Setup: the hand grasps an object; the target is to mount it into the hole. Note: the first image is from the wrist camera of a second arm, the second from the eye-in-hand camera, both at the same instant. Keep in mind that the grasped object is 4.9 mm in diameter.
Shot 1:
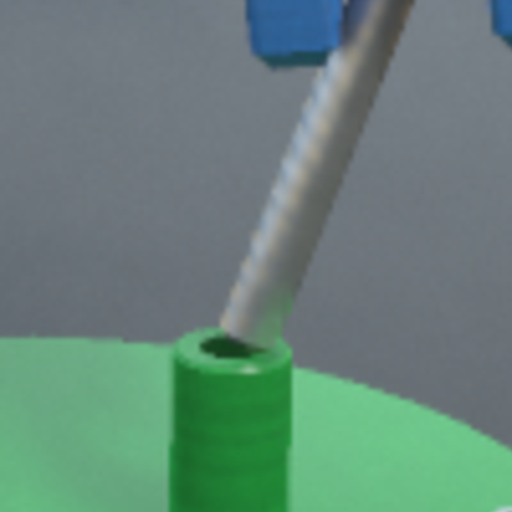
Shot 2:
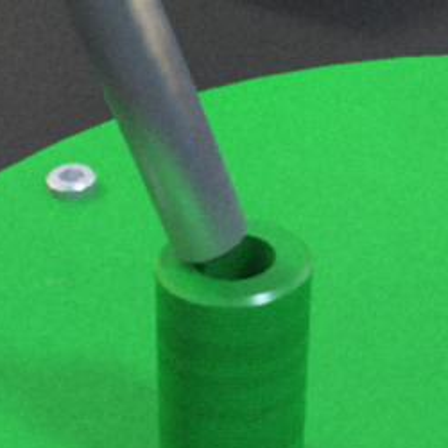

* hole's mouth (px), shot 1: (232, 347)
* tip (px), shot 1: (245, 341)
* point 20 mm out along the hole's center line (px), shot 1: (236, 108)
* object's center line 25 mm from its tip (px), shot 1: (356, 61)
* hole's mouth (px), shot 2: (233, 257)
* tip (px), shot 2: (214, 245)
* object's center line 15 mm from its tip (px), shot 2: (129, 43)
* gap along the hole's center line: 0.7 mm
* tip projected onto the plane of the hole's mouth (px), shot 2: (214, 254)
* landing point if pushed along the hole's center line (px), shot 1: (245, 349)
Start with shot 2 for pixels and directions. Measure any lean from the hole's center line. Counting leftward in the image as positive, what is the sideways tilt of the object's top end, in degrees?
19°
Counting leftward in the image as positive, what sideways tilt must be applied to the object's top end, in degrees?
-19°
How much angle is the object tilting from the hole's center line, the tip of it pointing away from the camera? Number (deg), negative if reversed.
3
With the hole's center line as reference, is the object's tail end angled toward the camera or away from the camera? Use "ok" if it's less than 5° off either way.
ok
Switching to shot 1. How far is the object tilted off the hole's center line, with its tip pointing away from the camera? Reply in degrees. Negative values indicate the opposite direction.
0
